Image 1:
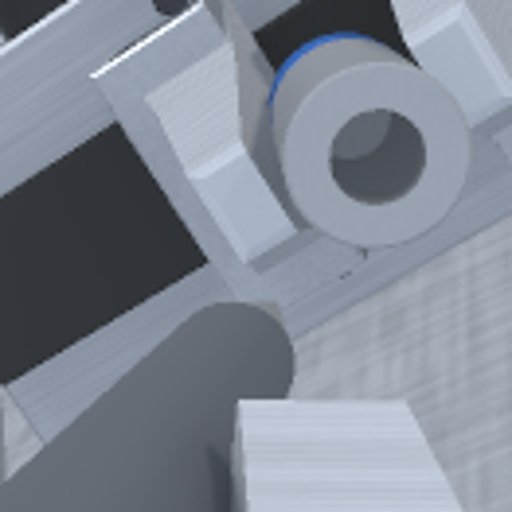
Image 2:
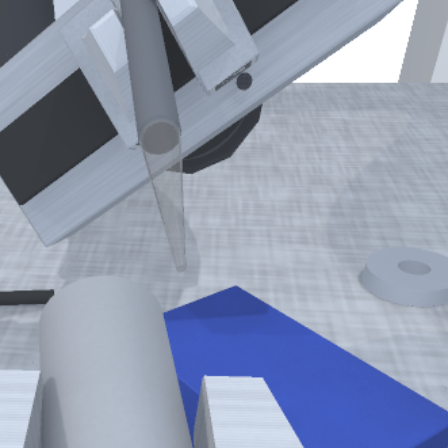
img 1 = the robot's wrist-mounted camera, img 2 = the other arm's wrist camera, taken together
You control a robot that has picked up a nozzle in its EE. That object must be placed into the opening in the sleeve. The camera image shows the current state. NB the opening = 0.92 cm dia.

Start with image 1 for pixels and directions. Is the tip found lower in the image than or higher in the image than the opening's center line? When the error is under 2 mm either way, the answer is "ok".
lower

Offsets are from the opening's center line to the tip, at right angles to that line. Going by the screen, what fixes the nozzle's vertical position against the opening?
Bring it higher

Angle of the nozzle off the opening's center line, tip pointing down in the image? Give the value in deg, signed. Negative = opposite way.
5.9

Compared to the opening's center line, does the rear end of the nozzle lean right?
no

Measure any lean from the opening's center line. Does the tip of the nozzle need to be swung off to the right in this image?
No.

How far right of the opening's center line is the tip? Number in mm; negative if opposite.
-10.4

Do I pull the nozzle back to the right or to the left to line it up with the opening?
right
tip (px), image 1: [270, 310]
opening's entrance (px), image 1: [377, 157]
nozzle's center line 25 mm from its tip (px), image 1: [246, 343]
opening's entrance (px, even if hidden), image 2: [101, 325]
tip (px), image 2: [181, 268]
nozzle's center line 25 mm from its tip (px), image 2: [165, 174]
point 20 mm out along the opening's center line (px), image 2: [91, 245]
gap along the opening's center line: 17.6 mm
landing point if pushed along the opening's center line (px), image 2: [200, 338]
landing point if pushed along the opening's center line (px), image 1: [265, 273]

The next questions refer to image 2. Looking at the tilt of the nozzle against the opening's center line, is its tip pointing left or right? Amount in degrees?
left, 3.5°
